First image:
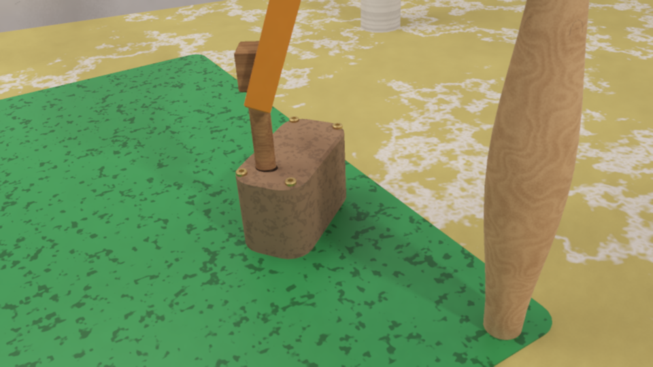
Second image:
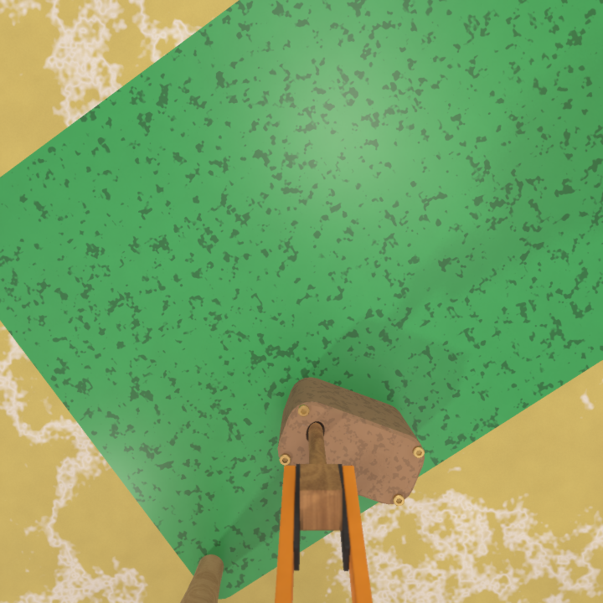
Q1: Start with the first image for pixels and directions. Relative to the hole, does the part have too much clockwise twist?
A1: No.
